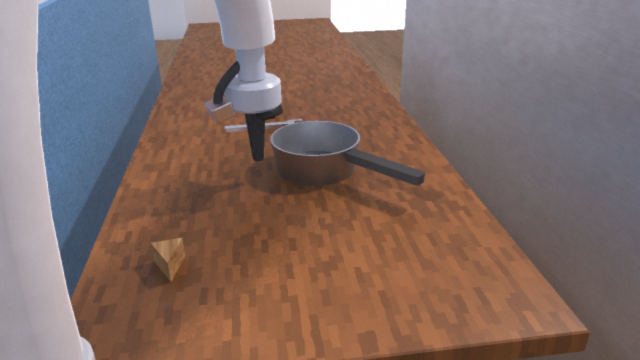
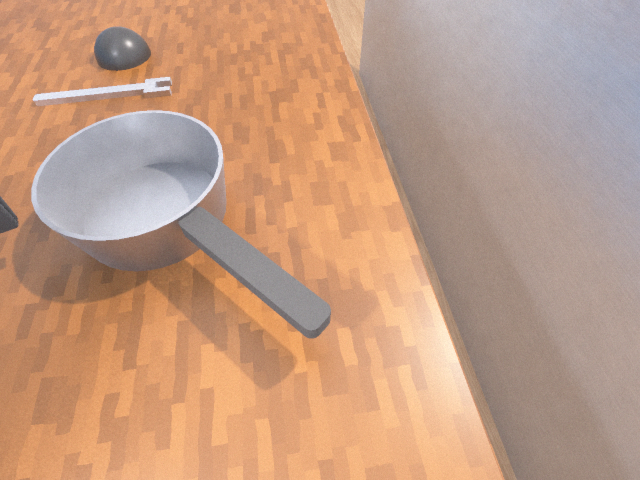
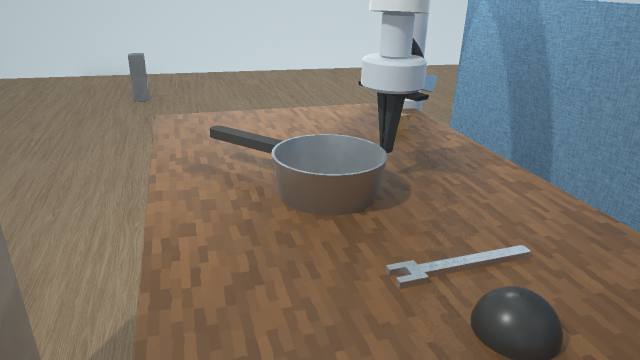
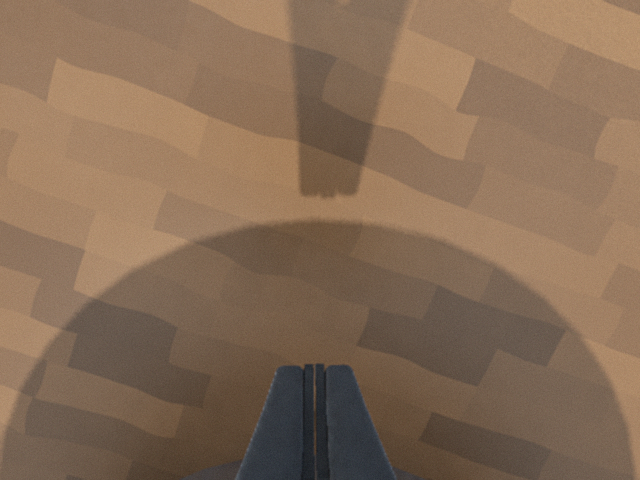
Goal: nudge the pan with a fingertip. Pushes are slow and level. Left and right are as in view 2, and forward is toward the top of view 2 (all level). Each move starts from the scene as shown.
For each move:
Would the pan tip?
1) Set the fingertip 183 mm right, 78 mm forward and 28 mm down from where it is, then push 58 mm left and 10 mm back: No
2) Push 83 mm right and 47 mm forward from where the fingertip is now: No
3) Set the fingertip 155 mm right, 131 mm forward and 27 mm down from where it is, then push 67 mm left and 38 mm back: No
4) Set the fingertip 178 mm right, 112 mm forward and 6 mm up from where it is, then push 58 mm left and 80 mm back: No
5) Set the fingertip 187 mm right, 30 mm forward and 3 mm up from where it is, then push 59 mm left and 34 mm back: No
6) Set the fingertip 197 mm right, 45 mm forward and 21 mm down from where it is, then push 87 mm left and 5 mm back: No
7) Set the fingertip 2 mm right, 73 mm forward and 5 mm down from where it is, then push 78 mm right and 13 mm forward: No
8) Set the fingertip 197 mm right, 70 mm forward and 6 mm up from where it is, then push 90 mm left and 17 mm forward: No
